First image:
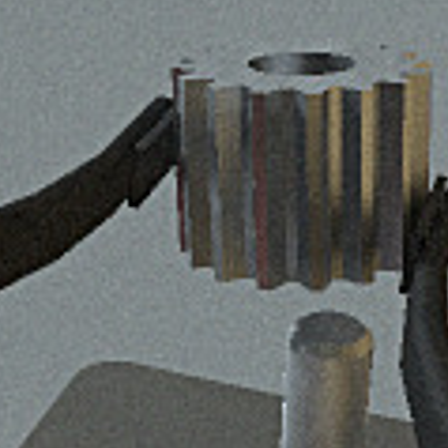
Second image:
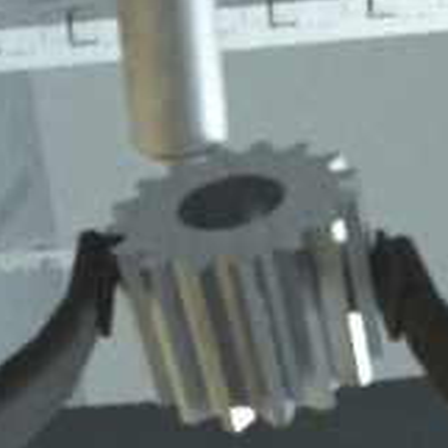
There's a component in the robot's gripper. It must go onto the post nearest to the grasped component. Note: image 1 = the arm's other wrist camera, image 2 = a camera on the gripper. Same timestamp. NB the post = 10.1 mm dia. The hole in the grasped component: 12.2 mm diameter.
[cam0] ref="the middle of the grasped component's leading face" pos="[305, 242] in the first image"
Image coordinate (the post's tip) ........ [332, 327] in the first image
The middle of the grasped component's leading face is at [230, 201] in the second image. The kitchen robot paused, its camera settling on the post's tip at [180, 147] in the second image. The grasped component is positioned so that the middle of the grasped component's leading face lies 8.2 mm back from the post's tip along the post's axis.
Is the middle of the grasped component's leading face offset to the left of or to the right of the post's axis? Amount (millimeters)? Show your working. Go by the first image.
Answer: Leading end at [305, 242], post at [332, 327]
Gap along the axis ≈ 8.2 mm
Pushed straight on, it lands at [299, 305]
Its miss has a component of 34.0 px to the left
Scale that way ≈ 8.59 px/mm
Offset = 34.0 / 8.59 = 4.0 mm
Answer: left, 4.0 mm
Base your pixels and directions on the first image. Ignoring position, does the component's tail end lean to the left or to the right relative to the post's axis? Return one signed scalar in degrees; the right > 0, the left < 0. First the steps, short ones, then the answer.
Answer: Leading end at [305, 242]
20 mm back along its center line: [302, 70]
If it were straight, that would be at [321, 76]
The difference has a component of 20.5 px to the left
At about 9.1 px/mm, that's 20.5 / 9.1 = 2.3 mm
Its tail end leans asin(2.3 / 20) = 7° that way, so its leading end points to the right
Answer: -7
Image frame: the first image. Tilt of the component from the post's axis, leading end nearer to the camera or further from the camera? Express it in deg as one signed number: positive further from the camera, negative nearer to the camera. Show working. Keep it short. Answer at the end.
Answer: Leading end at [305, 242]
20 mm back along its center line: [302, 70]
If it were straight, that would be at [321, 76]
The difference has a component of 5.6 px further from the camera
At about 2.92 px/mm, that's 5.6 / 2.92 = 1.9 mm
Its tail end leans asin(1.9 / 20) = 5° that way, so its leading end points nearer to the camera
Answer: -5
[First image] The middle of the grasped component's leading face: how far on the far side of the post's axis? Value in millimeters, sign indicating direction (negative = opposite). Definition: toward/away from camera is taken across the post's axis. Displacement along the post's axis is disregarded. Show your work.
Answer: The first image: leading end at [305, 242], post at [332, 327]
The second image: leading end at [230, 201], post at [180, 147]
Let g be the gap along the axis, d the offset away from the first image's camera, and s the offset to the right in the first image
s ≈ -4.0 mm
In the first image it looks 9.3 mm out along the axis: 0.87 g + 0.5 d + 0.01 s = 9.3
In the second image it looks 6.5 mm out along the axis: 0.93 g - 0.35 d - 0.08 s = 6.5
Solving: g = 8.3 mm, d = 4.3 mm
Answer: 4.3
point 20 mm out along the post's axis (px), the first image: [348, 166]
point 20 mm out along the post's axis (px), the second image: [197, 314]
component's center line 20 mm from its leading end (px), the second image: [264, 346]
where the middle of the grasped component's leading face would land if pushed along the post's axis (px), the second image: [224, 132]
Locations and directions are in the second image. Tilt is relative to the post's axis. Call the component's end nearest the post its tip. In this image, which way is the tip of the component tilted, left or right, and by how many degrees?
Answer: Left, 7 degrees
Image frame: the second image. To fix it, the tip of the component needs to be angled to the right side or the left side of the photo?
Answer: It needs to be angled to the right side.
